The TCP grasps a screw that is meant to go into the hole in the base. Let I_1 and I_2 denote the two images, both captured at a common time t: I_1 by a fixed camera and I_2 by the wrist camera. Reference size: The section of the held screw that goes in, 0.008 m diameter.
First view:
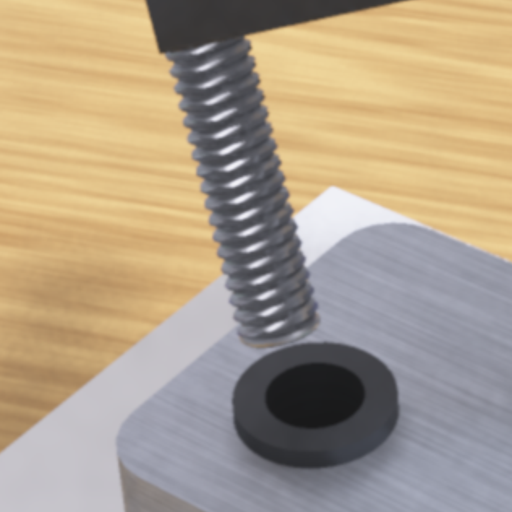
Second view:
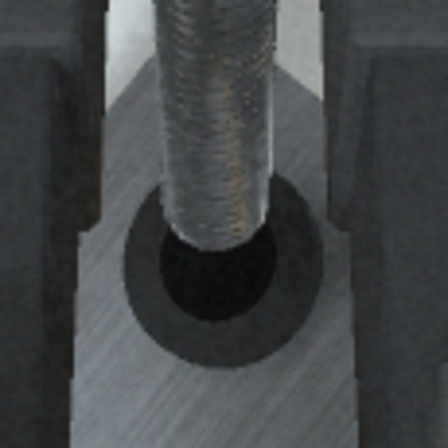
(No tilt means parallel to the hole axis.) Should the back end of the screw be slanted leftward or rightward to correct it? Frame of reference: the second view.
It should be slanted leftward.
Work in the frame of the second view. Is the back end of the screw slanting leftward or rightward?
It slants rightward.
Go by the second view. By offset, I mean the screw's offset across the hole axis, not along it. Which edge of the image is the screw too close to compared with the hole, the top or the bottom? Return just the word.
top
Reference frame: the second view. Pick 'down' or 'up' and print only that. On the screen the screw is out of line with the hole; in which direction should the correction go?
down
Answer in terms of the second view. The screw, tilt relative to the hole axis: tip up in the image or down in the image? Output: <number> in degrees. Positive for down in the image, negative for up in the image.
9
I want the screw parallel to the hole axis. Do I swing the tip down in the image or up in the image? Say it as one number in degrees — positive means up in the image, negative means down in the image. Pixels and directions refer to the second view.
9
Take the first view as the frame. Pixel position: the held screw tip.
(280, 331)
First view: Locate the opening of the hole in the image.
(315, 395)
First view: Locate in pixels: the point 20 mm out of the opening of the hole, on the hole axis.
(302, 223)
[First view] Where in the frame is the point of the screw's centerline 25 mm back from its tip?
(215, 76)
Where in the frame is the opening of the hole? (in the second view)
(217, 257)
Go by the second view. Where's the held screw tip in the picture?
(215, 201)
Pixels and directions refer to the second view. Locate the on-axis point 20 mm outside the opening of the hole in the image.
(125, 199)
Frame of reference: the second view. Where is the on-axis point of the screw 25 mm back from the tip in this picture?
(215, 49)
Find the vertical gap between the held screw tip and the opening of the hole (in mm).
6.3 mm
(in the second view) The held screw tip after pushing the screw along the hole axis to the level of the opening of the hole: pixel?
(241, 219)
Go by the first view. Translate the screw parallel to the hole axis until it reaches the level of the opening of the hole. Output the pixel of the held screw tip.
(285, 384)
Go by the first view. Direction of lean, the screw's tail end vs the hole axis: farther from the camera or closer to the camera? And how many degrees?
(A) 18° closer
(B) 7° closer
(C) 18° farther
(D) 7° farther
C
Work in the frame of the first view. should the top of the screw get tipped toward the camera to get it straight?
yes
